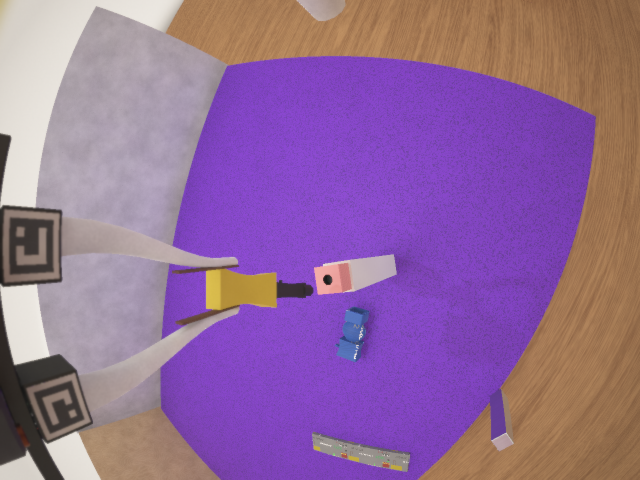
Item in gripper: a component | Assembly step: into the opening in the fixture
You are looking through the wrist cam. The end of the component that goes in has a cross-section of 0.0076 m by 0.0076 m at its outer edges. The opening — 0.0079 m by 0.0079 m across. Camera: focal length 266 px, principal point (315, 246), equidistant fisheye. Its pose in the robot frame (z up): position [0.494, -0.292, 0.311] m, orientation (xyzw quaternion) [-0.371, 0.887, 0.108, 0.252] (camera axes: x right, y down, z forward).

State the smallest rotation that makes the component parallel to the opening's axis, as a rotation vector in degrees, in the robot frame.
[-5, -7, 0]
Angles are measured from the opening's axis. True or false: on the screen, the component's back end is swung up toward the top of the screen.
True
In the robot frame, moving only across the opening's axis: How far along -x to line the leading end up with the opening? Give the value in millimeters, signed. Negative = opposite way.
-1.4
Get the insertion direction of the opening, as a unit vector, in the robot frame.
[0.00, 0.00, -1.00]
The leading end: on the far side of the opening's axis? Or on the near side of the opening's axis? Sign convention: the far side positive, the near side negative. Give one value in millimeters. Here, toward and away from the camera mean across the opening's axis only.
4.7
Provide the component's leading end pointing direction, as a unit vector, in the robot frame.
[-0.12, 0.08, -0.99]
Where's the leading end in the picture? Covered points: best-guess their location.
(308, 290)
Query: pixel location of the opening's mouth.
(327, 279)
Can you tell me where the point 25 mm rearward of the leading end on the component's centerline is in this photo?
(285, 290)
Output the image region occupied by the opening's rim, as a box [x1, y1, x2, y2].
[322, 274, 332, 285]
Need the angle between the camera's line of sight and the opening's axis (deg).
30.1
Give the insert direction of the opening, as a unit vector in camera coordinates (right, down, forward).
[0.53, -0.01, 0.85]
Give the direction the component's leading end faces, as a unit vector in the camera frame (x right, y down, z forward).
[0.54, 0.14, 0.83]
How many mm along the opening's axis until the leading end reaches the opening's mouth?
20.1 mm
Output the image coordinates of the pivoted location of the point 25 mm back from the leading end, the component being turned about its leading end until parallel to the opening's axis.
(286, 296)
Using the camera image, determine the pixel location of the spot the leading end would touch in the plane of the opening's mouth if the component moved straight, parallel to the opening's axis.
(323, 286)
